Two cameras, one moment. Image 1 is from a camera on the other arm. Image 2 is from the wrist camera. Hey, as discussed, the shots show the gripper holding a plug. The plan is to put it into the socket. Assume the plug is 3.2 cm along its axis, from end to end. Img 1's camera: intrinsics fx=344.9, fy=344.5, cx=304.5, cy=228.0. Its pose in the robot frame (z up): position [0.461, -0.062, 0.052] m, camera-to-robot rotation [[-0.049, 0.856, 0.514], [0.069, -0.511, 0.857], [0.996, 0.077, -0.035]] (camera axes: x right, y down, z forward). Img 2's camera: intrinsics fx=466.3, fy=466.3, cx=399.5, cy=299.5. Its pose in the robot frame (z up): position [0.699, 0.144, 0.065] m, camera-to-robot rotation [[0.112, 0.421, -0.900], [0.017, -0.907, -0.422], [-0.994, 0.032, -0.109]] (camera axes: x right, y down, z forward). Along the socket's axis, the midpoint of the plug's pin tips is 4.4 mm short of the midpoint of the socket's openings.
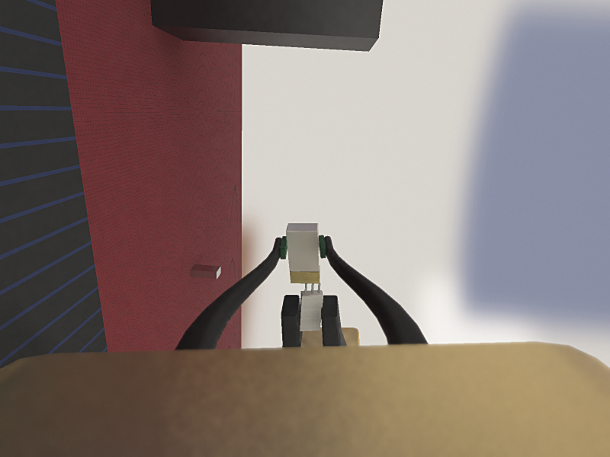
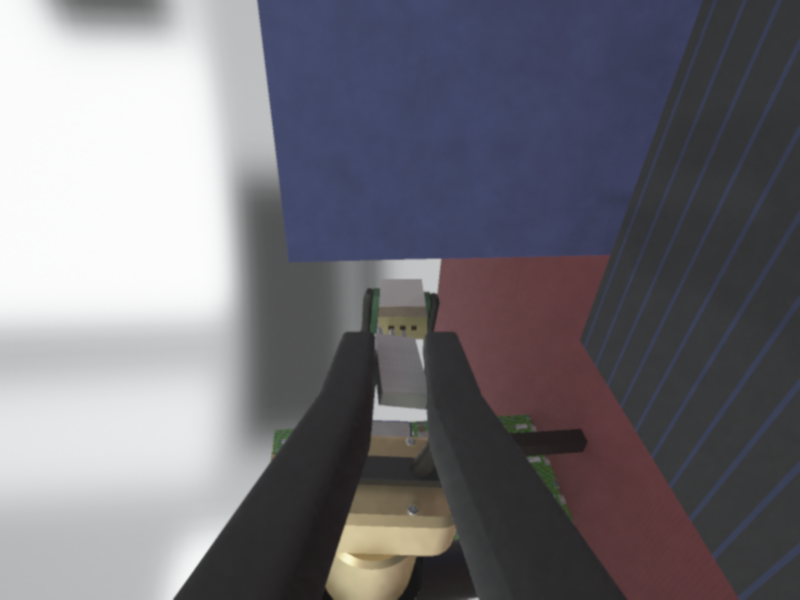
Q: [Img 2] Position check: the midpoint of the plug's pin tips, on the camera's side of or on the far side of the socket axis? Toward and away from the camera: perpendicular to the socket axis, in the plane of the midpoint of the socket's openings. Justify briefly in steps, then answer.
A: Img 2: tip at (391, 330), socket at (402, 328)
Img 1: tip at (312, 283), socket at (305, 278)
Let g be the gap along the axis, d the offset away from img 2's camera, and s the offset to the right in img 2
s ≈ -3.4 mm
In img 2 it looks 0.5 mm out along the axis: 0.47 g + 0.88 d + 0.02 s = 0.5
In img 1 it looks 2.6 mm out along the axis: 0.77 g + 0.63 d - 0.09 s = 2.6
Solving: g = 4.4 mm, d = -1.7 mm
Answer: Camera's side
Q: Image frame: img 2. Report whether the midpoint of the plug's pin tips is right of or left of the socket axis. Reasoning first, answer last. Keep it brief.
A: Tip at (391, 330), socket at (402, 328)
Gap along the axis ≈ 4.4 mm
Pushed straight in, it lands at (391, 323)
Its miss has a component of 11.2 px left
Scale that way ≈ 3.3 px/mm
Offset = 11.2 / 3.3 = 3.4 mm
Answer: Left
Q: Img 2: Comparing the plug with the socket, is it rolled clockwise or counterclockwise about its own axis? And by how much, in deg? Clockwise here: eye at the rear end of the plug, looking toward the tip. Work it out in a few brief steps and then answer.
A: Across its tip, its midline runs from (378, 328) to (404, 332)
Matched to the socket, that would run from (377, 331) to (405, 329)
So it's rolled about 12° clockwise
Answer: Clockwise, 12 degrees
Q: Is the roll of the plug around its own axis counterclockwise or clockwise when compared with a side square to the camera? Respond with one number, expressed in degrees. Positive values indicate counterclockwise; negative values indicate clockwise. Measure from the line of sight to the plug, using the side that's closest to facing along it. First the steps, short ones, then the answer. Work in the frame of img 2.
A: Across its tip, its midline runs from (378, 328) to (404, 332)
Square to the camera, that would run from (377, 332) to (404, 327)
So it's rolled about 21° clockwise
Answer: -21
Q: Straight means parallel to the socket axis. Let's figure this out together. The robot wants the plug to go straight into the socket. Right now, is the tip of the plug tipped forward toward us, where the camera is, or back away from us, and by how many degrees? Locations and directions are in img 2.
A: Forward toward us, 3 degrees.
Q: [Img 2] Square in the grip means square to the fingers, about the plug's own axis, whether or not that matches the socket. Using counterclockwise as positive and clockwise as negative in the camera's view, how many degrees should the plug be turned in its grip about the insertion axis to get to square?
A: +12°
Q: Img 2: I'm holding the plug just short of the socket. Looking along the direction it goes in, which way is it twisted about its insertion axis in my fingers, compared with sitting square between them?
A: Clockwise
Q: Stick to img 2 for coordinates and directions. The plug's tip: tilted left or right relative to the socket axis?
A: Left
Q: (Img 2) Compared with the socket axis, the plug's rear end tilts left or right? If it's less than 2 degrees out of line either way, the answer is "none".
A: Right
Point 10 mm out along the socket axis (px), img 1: (306, 293)
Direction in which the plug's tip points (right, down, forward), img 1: [0.05, -0.87, -0.49]
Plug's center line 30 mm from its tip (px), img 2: (403, 394)
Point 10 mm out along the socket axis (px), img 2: (403, 344)
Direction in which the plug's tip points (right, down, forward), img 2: [-0.11, -0.45, 0.89]
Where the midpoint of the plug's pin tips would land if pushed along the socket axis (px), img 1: (312, 276)
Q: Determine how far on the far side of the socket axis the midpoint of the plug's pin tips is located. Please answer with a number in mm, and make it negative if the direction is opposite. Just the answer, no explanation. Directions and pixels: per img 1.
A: +1.3
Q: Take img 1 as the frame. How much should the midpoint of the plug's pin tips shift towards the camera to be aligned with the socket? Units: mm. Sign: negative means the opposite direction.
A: +1.3
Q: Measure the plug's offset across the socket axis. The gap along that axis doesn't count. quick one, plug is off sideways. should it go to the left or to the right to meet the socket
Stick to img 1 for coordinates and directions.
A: to the left
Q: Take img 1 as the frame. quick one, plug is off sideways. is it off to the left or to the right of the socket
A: to the right
